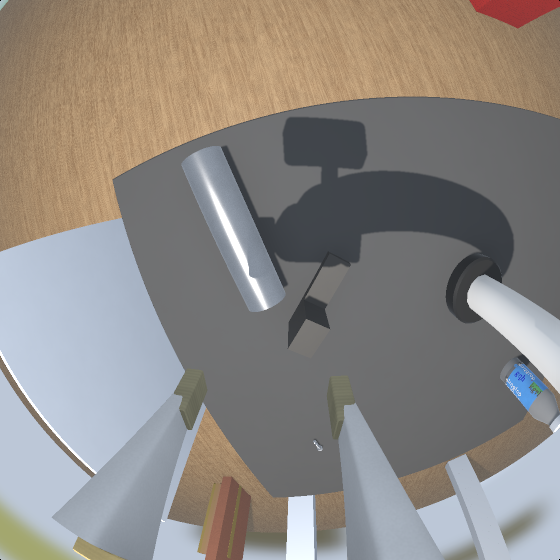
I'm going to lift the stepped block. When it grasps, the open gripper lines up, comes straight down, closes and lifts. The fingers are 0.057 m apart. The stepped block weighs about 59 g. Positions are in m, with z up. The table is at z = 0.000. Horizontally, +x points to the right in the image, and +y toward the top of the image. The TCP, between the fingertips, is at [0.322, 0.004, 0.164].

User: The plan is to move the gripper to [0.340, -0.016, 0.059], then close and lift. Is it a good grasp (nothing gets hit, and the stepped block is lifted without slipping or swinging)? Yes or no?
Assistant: No

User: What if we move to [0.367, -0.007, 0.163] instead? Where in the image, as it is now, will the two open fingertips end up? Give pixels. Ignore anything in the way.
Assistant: [300, 399] and [408, 392]

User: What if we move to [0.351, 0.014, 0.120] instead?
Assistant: [272, 319] and [367, 320]

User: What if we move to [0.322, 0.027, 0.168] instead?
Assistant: [194, 344] and [335, 350]

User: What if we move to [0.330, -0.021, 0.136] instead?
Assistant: [237, 380] and [330, 383]
